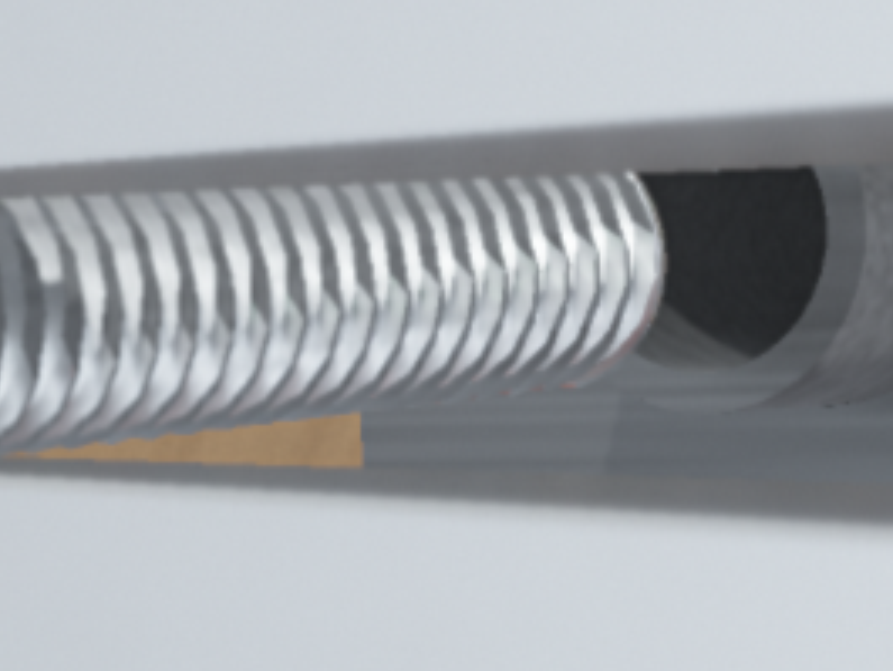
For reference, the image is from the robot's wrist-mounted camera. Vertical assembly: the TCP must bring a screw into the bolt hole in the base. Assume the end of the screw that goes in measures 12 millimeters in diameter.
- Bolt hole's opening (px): (697, 232)
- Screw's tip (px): (559, 258)
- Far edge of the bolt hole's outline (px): (576, 235)
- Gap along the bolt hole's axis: 7.2 mm
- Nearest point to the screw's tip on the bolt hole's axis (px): (603, 234)
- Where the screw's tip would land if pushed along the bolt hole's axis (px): (654, 256)
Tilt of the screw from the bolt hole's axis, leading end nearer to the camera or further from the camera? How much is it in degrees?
Nearer, 1 degree
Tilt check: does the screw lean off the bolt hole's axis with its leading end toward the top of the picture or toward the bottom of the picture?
Up
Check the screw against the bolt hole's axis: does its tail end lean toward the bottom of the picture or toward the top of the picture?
Down
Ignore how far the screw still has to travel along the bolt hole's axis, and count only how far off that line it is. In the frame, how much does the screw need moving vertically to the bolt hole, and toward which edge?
1.1 mm, toward the top edge
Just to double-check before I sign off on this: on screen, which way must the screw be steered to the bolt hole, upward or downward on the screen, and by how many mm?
Upward, 1.1 mm
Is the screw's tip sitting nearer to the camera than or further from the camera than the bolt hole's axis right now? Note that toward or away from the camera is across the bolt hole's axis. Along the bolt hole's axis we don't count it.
Further
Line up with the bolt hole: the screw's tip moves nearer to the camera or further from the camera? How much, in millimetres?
Nearer, 2.3 mm
